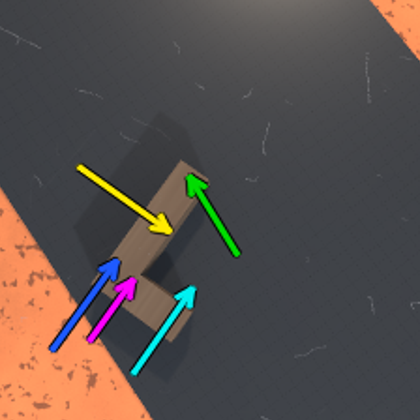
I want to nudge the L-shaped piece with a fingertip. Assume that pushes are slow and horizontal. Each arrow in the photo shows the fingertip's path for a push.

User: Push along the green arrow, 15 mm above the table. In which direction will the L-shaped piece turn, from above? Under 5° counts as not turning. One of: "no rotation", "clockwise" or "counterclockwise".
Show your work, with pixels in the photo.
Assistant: The push goes from (236, 253) to (190, 177).
In the photo, it goes mostly up.
The center of mass is at (154, 253).
The push's line passes right of the center of mass.
Pushing up, right of the center of mass, turns it counterclockwise.
Answer: counterclockwise
